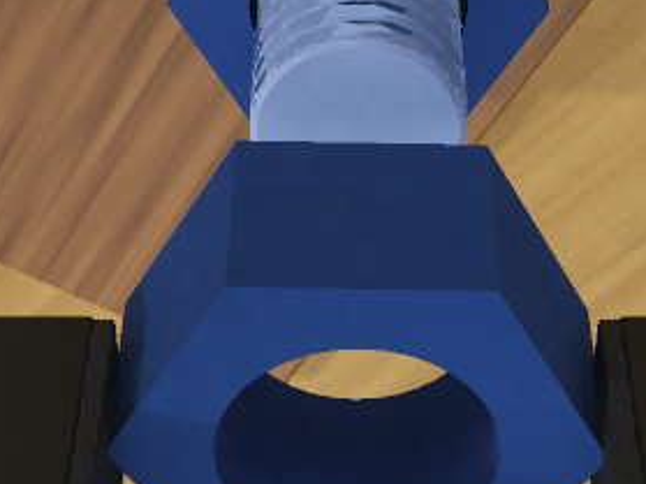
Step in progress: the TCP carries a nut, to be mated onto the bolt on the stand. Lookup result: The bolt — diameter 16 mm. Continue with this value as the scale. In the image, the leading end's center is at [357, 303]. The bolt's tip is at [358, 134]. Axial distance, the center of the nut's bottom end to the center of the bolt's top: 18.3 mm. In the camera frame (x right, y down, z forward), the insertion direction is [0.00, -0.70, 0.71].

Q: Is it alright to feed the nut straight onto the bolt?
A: Yes. It's lined up and straight, so slide it straight on.

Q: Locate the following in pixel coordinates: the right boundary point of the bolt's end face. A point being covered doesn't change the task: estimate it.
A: [460, 134]

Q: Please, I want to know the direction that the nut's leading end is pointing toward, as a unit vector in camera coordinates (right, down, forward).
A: [0.00, -0.70, 0.71]

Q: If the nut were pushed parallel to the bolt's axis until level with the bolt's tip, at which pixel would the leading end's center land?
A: [357, 134]
